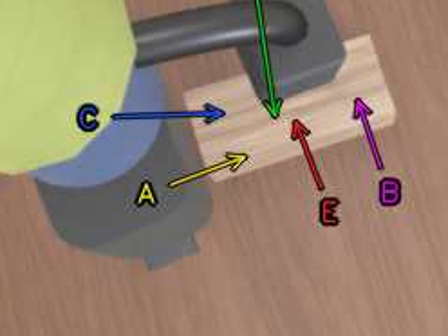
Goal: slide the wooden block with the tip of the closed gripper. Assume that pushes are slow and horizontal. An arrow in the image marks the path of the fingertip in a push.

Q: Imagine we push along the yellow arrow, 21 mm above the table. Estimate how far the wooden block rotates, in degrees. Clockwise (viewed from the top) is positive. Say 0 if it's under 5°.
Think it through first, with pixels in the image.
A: The push goes from [170, 185] to [244, 157].
In the image, it goes mostly right.
The center of mass is at [291, 109].
The push's line passes below the center of mass.
Pushing right, below the center of mass, turns it counterclockwise.
Answer: -9
